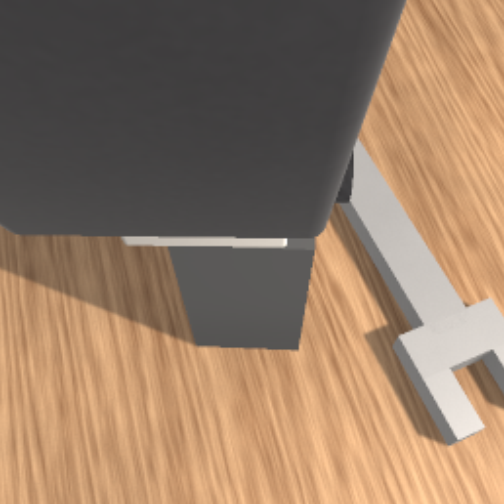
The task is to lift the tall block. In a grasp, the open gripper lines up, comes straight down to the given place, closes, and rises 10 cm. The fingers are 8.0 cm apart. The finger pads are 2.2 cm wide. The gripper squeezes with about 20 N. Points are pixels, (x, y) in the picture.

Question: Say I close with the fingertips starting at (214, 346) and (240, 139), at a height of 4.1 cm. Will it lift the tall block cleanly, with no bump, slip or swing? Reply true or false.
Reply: true
